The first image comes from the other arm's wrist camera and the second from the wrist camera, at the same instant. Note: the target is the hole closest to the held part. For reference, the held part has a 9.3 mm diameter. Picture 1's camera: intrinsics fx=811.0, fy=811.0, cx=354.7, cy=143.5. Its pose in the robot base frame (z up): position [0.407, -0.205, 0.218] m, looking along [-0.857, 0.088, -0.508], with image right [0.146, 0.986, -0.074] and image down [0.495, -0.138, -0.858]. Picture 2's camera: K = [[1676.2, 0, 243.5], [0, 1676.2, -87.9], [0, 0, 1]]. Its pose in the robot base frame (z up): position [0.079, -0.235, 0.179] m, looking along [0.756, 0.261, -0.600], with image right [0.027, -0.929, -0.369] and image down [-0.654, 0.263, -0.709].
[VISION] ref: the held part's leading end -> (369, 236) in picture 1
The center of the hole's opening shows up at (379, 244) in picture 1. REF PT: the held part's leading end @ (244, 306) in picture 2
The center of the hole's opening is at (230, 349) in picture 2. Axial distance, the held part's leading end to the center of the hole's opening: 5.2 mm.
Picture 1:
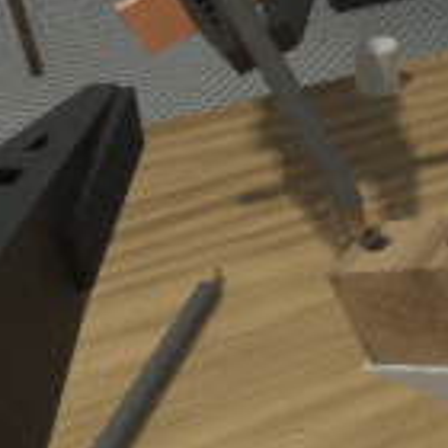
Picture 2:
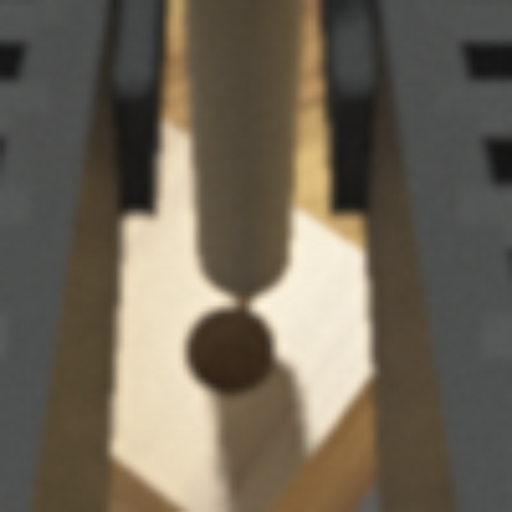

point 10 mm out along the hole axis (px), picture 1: (368, 220)
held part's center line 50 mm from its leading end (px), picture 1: (300, 114)
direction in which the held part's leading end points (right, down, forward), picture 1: [0.46, 0.84, 0.29]
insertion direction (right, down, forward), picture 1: [0.40, 0.87, 0.29]
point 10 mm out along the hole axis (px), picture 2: (222, 313)
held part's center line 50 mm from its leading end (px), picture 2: (244, 58)
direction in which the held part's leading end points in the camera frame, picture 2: [0.00, 0.58, 0.82]
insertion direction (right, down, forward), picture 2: [0.07, 0.58, 0.81]
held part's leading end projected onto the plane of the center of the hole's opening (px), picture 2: (247, 325)
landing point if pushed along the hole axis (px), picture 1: (375, 249)

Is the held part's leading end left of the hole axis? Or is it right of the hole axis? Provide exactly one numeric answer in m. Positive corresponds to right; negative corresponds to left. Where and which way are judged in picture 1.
-0.0020

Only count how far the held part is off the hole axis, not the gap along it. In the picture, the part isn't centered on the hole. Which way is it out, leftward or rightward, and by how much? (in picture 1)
Leftward, 2.0 mm

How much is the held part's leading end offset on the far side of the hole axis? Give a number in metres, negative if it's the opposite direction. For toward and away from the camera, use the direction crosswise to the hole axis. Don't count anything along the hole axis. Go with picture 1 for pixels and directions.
-0.0024

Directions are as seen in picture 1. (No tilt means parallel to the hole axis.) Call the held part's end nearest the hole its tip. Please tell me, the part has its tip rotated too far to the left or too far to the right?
Too far to the right.

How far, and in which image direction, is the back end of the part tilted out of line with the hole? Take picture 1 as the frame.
4° to the left

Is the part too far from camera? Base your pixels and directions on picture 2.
Yes

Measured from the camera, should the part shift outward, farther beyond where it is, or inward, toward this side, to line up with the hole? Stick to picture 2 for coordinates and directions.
Inward

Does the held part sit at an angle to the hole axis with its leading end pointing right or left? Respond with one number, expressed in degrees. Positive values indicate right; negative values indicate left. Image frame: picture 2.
-4

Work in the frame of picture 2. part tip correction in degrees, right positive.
4
